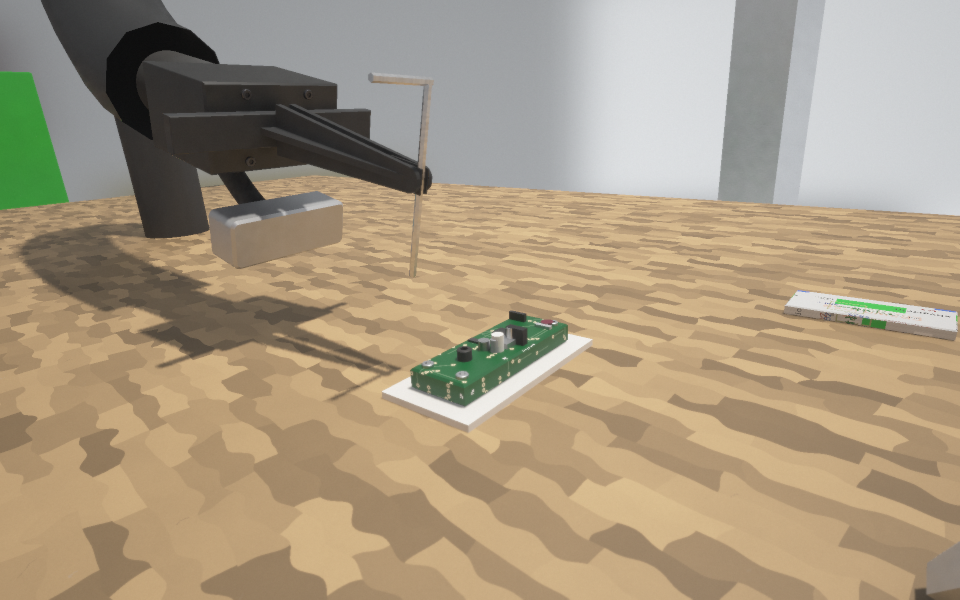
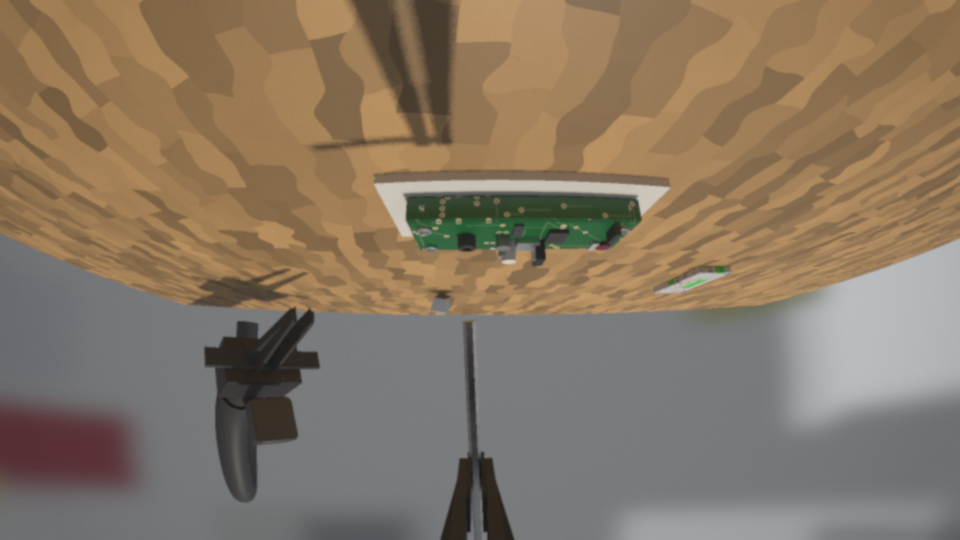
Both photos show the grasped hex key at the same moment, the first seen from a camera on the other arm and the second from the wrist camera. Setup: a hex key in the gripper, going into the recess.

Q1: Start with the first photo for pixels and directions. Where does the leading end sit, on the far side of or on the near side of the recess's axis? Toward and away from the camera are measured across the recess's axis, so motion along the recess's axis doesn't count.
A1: Far side
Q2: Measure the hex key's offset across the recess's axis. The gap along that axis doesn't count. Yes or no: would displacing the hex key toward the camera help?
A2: Yes
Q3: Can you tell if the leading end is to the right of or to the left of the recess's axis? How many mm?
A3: 20.1 mm left
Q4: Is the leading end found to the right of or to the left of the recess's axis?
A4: Left
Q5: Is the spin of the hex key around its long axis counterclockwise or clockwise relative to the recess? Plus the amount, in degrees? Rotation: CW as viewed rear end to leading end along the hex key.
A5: Unclear from this view: somewhere between 29.0° clockwise and 5.0° counterclockwise. A closer look or another angle would help.
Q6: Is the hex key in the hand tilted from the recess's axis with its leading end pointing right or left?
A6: Left
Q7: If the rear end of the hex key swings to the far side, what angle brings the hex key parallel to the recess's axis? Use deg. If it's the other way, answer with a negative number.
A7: 7.5
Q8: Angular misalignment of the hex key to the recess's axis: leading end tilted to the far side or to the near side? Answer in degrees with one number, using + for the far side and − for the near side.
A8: 7.5
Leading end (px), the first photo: (412, 276)
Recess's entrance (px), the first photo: (464, 348)
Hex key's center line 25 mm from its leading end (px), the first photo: (416, 222)
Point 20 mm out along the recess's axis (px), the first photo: (461, 304)
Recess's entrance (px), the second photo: (466, 249)
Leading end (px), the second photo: (469, 320)
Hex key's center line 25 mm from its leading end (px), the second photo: (473, 413)
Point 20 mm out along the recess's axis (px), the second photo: (467, 306)
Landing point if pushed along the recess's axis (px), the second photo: (468, 216)
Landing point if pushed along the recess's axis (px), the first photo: (417, 334)
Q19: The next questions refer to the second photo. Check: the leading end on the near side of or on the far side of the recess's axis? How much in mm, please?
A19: 29.1 mm to the near side
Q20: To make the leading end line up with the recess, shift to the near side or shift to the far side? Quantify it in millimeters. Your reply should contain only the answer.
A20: 29.1 mm to the far side
